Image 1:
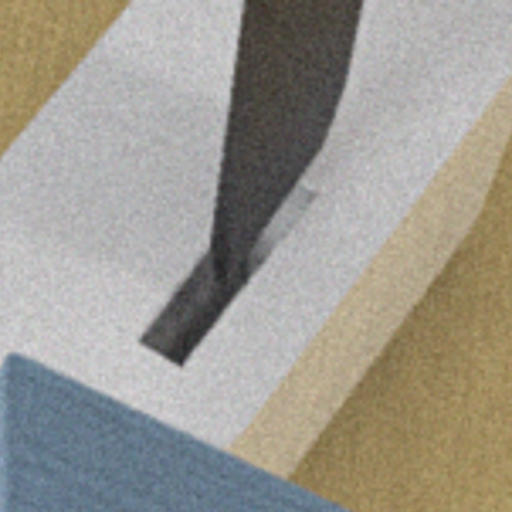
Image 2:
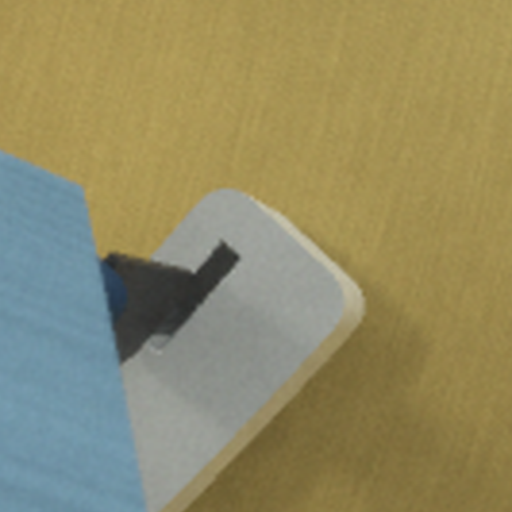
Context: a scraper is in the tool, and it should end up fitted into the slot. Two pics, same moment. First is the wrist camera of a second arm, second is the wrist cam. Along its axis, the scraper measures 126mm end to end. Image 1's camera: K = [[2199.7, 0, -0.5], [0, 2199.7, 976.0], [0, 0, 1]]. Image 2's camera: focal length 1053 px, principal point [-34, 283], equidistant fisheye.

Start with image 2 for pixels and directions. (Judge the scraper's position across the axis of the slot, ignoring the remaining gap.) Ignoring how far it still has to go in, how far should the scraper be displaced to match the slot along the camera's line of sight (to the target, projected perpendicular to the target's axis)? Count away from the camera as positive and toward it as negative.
-5 mm

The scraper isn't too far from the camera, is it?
Yes, it is.

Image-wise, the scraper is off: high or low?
Low

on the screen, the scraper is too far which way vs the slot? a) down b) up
a

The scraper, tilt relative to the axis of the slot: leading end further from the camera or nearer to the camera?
further

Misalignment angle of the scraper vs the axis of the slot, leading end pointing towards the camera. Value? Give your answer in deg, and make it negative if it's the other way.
-3

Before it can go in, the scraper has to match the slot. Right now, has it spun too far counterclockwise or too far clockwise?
counterclockwise

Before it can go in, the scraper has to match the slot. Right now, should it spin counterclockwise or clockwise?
clockwise
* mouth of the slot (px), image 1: [228, 263]
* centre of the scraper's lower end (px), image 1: [269, 213]
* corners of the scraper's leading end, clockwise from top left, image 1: [314, 142], [323, 146], [224, 286], [215, 281]
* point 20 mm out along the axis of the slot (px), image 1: [258, 137]
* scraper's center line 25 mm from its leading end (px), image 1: [299, 47]
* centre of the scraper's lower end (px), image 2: [163, 317]
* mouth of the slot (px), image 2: [189, 297]
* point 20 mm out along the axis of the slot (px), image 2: [161, 294]
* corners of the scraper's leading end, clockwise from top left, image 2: [193, 278], [197, 281], [134, 356], [130, 352]
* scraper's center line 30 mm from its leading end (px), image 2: [123, 316]
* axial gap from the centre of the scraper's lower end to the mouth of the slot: 2 mm
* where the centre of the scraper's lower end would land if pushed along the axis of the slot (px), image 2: [166, 317]
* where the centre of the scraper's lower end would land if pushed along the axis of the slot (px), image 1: [266, 225]
